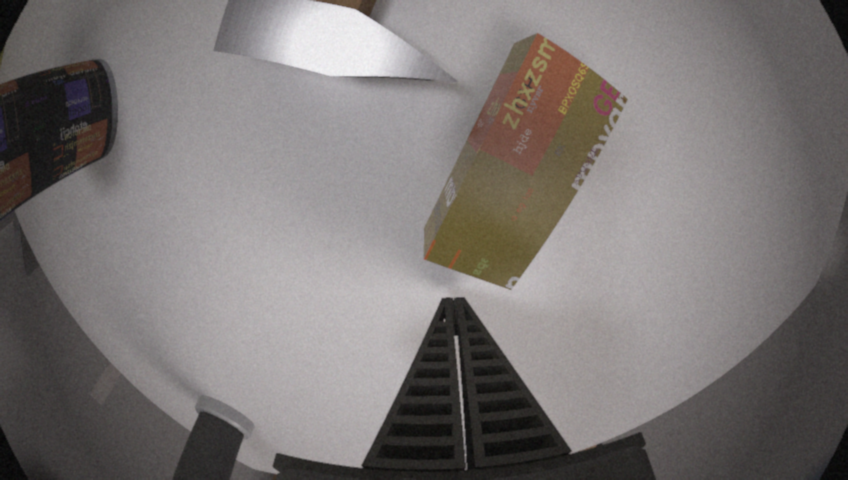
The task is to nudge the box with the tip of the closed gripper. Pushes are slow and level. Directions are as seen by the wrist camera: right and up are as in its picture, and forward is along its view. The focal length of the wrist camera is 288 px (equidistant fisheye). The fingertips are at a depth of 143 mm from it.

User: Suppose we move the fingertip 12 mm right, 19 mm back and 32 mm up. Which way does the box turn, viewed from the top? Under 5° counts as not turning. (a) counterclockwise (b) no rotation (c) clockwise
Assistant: b
